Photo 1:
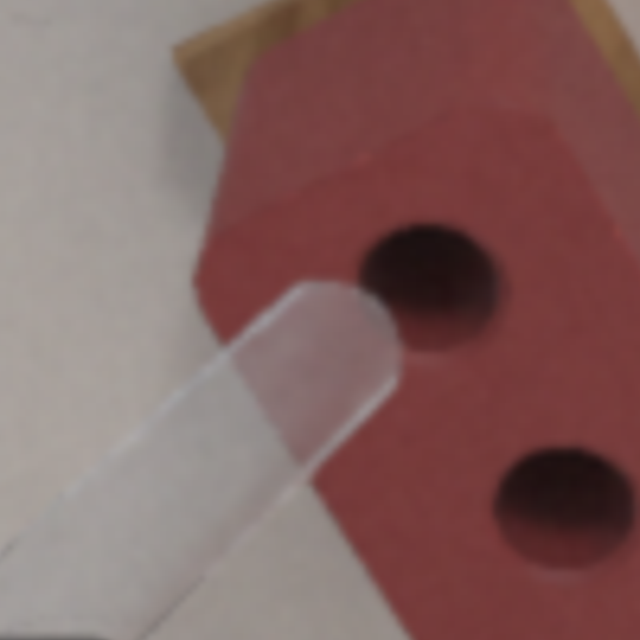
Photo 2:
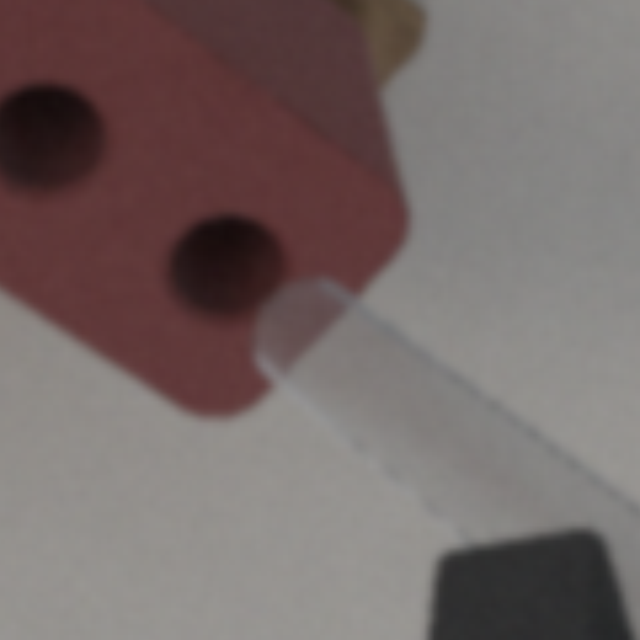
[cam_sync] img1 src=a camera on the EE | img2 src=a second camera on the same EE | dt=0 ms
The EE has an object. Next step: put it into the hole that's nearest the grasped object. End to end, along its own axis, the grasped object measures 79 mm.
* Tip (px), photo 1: (340, 340)
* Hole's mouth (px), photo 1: (427, 292)
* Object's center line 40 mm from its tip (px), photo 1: (72, 596)
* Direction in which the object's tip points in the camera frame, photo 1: [0.55, -0.35, 0.76]
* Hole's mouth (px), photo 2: (228, 268)
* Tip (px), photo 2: (302, 329)
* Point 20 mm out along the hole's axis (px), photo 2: (236, 374)
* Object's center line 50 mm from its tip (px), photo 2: (577, 547)
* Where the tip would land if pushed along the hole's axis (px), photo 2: (293, 262)
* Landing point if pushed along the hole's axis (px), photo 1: (349, 270)

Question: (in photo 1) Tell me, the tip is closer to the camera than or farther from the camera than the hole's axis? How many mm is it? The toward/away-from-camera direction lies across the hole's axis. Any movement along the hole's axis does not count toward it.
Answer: Closer, 1.3 mm

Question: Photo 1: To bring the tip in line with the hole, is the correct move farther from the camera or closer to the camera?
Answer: Farther

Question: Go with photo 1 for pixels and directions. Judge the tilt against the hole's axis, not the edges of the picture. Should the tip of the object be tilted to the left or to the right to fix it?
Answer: The tip should be tilted to the left.

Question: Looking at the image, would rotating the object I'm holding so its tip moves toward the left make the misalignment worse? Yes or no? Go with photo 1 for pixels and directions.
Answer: No

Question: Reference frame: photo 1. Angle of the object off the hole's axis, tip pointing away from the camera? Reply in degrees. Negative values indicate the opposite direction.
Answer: -3

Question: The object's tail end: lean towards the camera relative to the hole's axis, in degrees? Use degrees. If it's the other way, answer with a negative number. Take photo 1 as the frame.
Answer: -3

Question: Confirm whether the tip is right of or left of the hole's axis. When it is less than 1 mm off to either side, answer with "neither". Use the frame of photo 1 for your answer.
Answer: Left

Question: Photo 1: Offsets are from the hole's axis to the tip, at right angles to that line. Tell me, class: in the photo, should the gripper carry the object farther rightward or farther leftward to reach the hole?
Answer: It should carry it farther rightward.
